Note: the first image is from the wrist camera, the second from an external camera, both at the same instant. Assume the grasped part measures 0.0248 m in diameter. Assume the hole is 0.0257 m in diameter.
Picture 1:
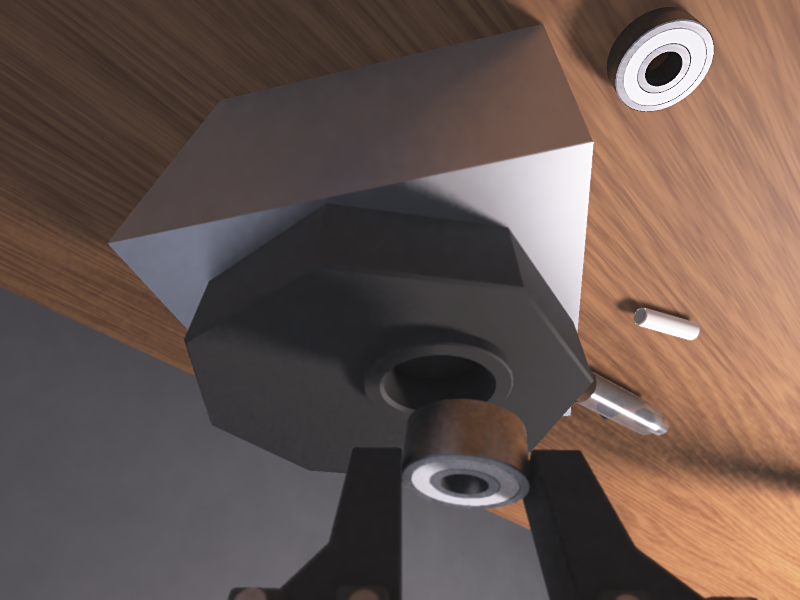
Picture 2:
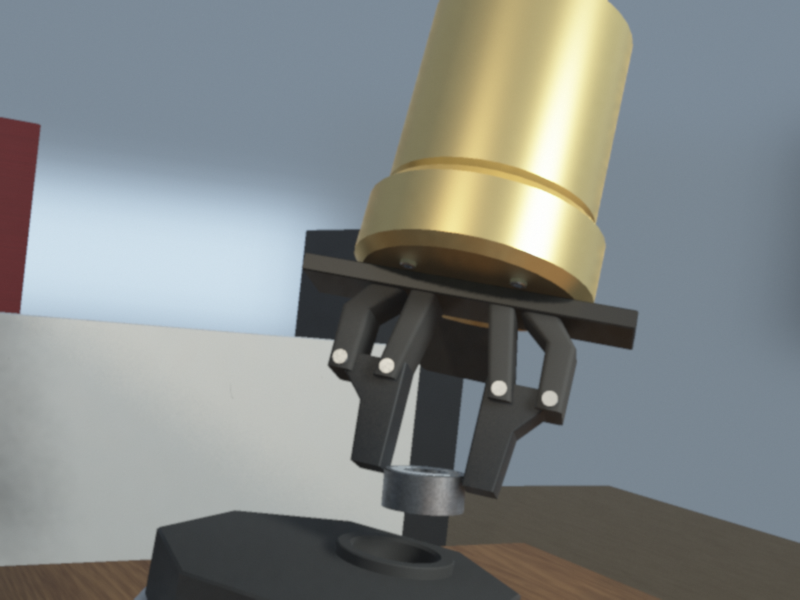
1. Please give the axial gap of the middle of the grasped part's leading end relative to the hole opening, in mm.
12.7 mm

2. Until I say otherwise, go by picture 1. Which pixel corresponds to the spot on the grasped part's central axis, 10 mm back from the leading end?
[464, 478]

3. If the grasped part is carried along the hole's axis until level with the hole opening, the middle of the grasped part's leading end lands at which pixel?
[459, 379]

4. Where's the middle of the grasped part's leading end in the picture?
[464, 431]

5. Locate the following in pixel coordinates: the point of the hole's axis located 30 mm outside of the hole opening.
[445, 526]

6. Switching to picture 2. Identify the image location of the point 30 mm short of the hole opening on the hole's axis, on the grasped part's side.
[414, 449]

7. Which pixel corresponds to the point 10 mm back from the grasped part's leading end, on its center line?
[425, 474]

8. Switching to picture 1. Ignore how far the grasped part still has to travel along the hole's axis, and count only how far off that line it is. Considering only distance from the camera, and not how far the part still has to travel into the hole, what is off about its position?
It is too close to the camera

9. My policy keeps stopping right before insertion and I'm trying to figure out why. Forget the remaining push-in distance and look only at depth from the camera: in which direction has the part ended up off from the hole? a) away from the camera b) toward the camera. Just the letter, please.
b

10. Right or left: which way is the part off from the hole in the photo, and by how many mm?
Right, 5.3 mm

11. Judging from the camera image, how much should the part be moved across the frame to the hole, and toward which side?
5.3 mm toward the left

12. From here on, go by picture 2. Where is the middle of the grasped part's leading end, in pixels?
[422, 508]

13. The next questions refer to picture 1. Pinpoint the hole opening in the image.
[437, 388]

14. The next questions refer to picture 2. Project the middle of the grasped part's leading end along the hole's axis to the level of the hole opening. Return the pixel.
[414, 550]

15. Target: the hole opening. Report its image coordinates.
[395, 549]

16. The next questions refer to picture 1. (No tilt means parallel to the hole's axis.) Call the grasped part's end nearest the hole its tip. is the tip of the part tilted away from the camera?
yes

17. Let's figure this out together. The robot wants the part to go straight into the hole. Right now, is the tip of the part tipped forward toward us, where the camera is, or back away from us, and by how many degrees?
Back away from us, 2 degrees.
